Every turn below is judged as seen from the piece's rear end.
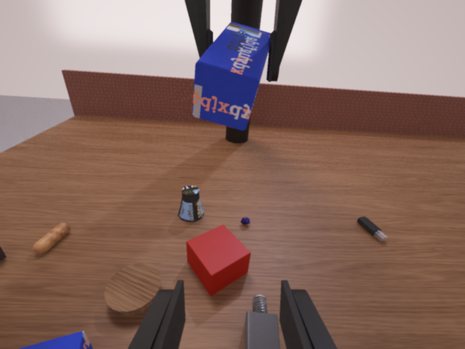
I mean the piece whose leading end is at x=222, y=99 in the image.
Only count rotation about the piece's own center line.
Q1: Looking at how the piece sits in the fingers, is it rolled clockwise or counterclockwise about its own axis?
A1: counterclockwise
